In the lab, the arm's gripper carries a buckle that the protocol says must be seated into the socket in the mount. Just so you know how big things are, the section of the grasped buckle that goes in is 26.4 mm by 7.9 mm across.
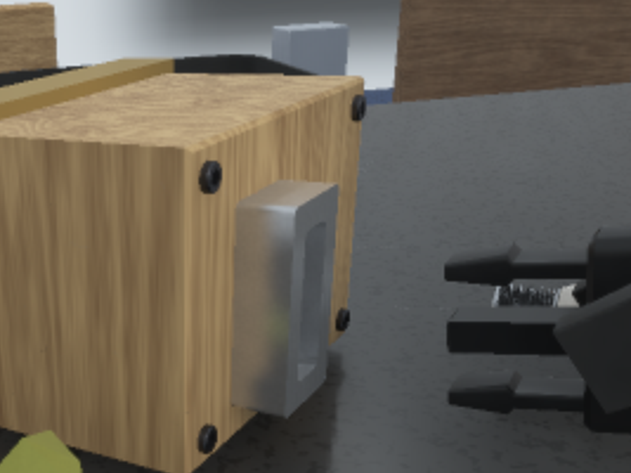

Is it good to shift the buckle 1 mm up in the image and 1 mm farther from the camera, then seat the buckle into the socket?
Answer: Not yet. Tilt the buckle's back end 8° down in the image, pivoting on its leading end. Then make that move, and guide it straight in.
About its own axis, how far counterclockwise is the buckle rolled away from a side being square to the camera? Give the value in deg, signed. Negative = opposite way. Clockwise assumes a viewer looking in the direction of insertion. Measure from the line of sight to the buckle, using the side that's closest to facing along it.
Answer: 19
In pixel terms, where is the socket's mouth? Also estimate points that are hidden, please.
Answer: [311, 302]
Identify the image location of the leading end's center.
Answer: [452, 329]
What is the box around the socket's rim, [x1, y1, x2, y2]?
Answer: [298, 222, 325, 379]
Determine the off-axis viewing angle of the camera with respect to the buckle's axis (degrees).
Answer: 78°
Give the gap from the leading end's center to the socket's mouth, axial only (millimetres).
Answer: 24 mm
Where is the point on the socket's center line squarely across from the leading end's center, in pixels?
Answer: [454, 323]
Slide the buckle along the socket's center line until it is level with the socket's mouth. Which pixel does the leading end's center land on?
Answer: [309, 307]
